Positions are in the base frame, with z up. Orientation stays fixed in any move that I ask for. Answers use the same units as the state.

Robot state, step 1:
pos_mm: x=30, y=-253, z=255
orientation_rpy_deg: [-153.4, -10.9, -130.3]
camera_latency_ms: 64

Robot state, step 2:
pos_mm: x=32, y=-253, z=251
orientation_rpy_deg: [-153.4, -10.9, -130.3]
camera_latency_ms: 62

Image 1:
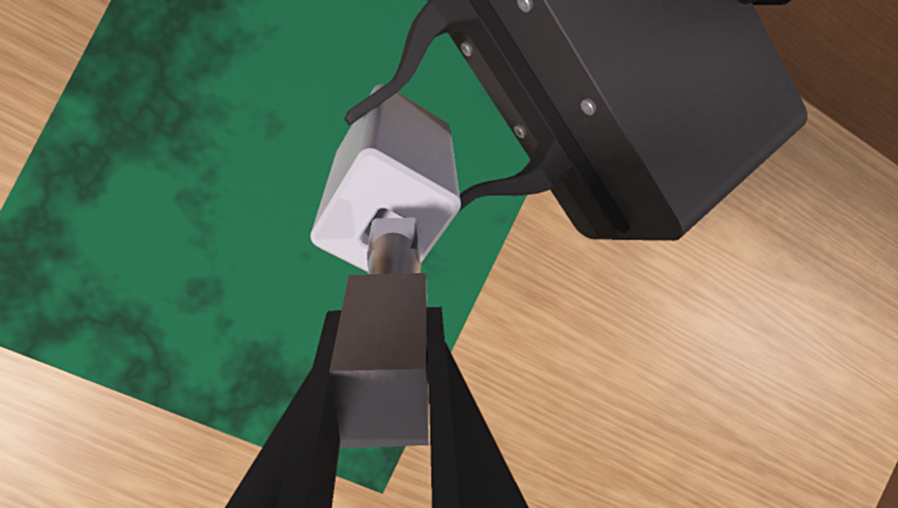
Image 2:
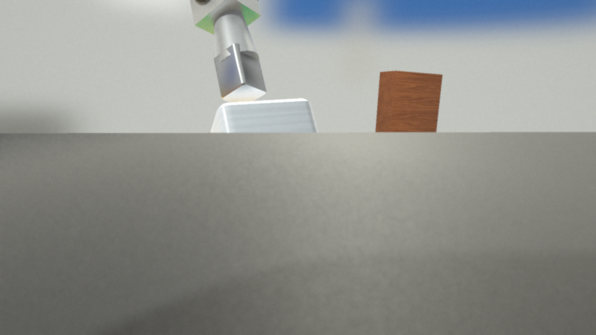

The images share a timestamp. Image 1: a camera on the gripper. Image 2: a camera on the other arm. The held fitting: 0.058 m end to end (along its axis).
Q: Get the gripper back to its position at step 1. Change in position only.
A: x=-2, y=0, z=4
